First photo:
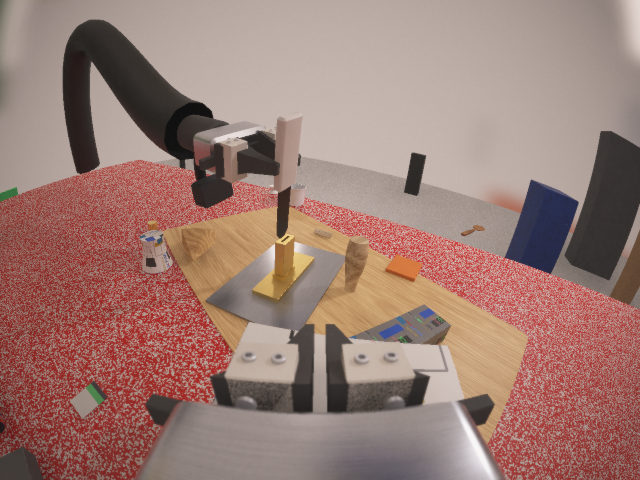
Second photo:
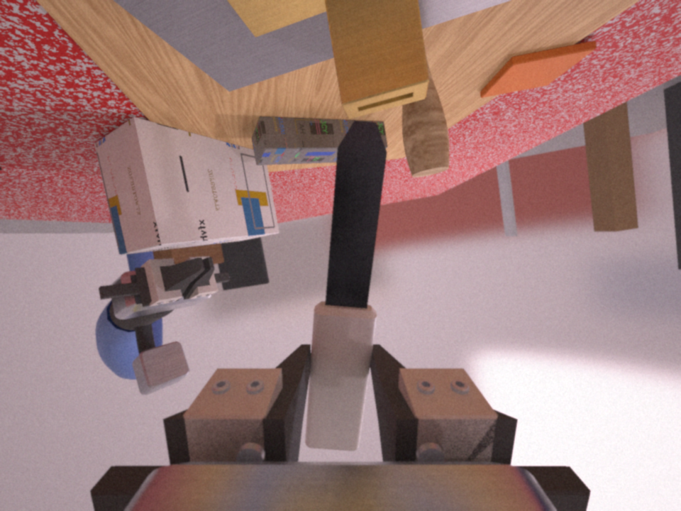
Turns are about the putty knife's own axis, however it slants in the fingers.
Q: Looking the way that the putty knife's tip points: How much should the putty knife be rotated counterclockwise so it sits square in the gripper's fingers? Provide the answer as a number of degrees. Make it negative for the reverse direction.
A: 0
